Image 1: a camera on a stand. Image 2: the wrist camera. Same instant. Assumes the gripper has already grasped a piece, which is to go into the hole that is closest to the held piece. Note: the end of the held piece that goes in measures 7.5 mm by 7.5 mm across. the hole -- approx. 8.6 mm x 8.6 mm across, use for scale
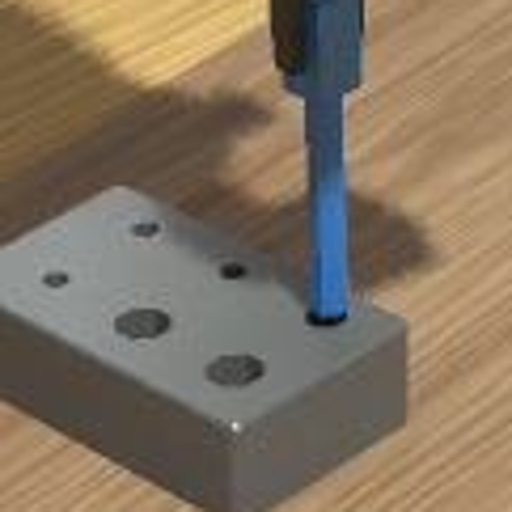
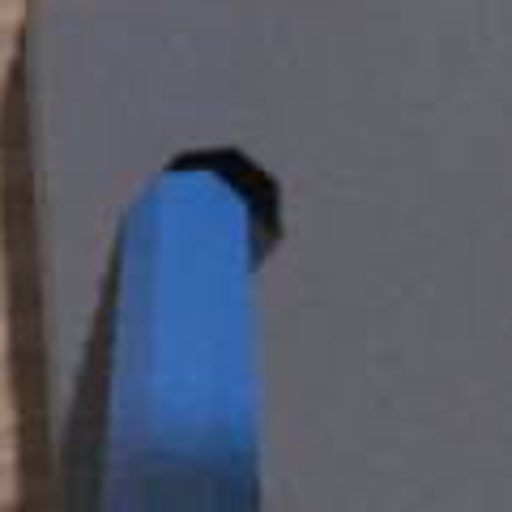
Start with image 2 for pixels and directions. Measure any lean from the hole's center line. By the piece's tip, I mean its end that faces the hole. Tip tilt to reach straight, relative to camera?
3.4° away from the camera.

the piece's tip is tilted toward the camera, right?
yes

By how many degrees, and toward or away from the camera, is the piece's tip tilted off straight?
3.4 degrees, toward the camera.

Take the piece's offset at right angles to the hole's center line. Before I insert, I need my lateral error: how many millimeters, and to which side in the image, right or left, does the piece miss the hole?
1.6 mm, left

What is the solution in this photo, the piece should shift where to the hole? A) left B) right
B
